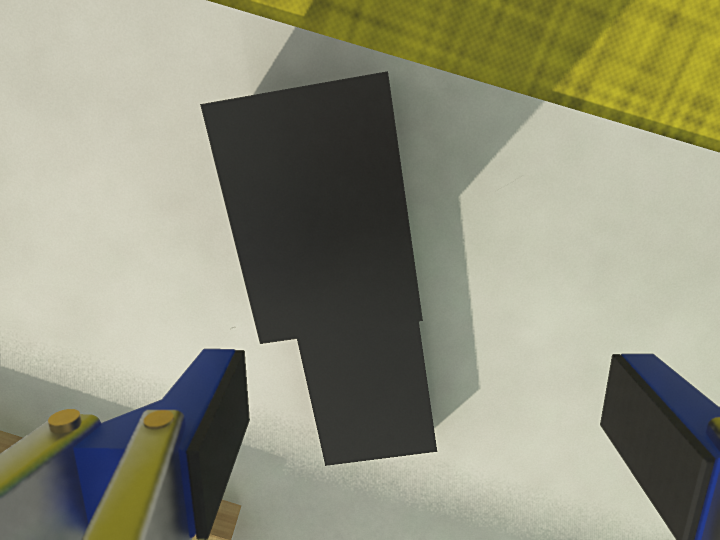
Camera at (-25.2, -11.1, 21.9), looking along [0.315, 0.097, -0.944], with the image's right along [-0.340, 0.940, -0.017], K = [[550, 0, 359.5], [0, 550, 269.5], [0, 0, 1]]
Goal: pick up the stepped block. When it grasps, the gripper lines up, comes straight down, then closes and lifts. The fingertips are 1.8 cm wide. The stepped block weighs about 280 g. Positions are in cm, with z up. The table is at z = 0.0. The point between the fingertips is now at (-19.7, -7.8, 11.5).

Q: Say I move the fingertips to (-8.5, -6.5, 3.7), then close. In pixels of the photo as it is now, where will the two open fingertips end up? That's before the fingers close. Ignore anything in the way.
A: (243, 517) and (427, 520)

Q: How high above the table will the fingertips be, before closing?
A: 3.7 cm

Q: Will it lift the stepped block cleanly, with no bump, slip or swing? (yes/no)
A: no
